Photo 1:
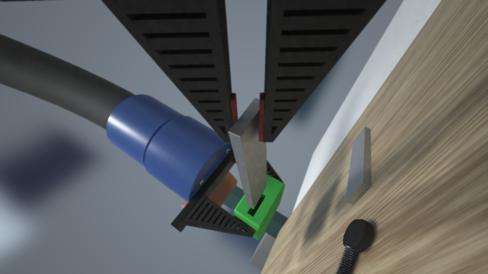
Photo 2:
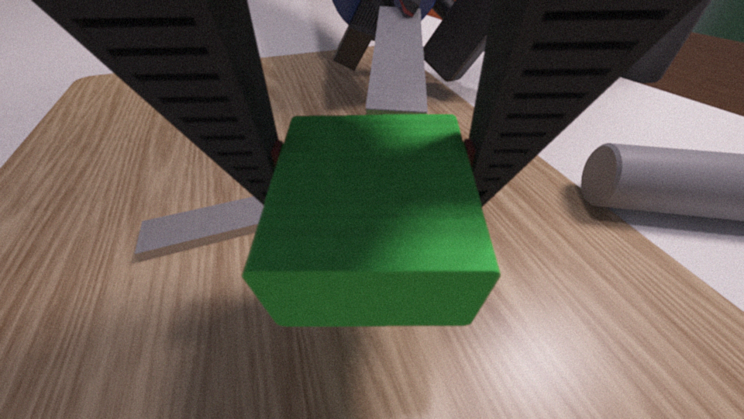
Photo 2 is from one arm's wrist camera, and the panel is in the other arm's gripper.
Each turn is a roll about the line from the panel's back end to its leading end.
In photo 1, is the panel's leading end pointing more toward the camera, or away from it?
Away

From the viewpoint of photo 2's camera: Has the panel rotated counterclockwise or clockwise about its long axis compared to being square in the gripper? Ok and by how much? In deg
Counterclockwise, 30°
